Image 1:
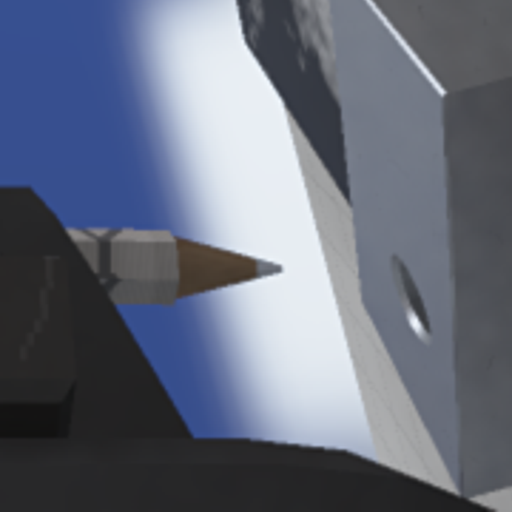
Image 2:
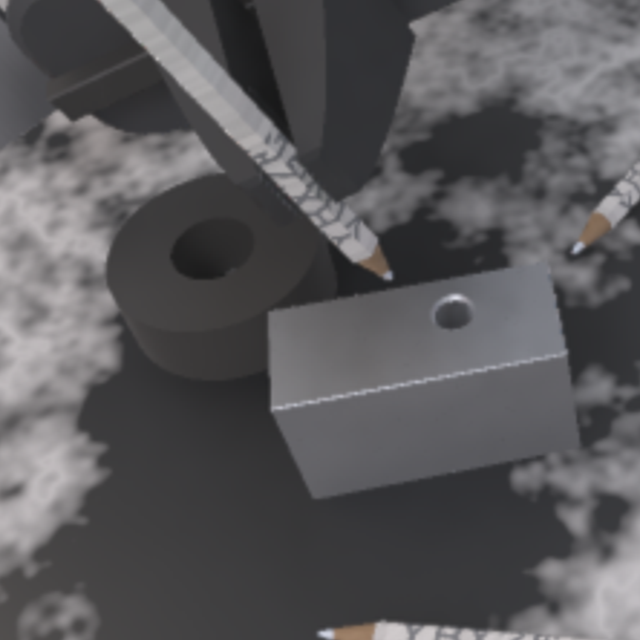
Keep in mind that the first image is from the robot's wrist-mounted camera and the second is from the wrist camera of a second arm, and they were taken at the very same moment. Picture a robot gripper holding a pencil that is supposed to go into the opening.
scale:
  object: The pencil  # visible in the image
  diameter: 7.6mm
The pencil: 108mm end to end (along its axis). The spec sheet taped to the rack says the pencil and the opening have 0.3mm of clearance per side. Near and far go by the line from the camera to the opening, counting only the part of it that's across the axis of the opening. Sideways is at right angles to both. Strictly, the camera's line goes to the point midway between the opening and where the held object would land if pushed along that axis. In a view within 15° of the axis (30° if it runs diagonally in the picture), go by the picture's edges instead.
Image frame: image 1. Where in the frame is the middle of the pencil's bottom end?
(282, 268)
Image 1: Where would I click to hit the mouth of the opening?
(410, 298)
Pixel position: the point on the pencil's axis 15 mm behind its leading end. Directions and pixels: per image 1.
(151, 266)
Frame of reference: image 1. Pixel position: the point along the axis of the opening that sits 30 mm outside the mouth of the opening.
(165, 365)
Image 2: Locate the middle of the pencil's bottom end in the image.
(391, 278)
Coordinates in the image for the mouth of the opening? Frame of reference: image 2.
(453, 312)
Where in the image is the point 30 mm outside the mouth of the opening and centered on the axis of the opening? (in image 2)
(429, 219)
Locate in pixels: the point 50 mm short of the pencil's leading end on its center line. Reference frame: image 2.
(257, 136)
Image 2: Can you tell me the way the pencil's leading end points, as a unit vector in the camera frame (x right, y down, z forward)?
[0.32, 0.47, 0.83]
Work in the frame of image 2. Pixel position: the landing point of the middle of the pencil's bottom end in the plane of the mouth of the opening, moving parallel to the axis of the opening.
(404, 321)
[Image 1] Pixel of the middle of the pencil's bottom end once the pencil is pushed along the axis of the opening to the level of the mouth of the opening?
(405, 235)
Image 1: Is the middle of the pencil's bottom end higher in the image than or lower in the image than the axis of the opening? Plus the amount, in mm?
higher, 6 mm
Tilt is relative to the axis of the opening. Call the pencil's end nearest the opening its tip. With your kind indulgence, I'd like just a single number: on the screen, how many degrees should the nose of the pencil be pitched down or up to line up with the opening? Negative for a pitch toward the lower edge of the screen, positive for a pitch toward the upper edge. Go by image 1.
+13°
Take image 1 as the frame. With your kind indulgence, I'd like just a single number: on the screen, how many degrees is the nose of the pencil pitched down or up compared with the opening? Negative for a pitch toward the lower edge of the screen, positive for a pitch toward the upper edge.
-13°
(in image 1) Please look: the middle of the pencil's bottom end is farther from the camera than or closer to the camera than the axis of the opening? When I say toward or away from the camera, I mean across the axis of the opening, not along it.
closer
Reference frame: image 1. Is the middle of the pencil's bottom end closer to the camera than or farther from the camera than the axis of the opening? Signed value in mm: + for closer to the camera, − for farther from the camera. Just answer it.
9
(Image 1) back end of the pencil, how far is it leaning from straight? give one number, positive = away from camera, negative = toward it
-12°
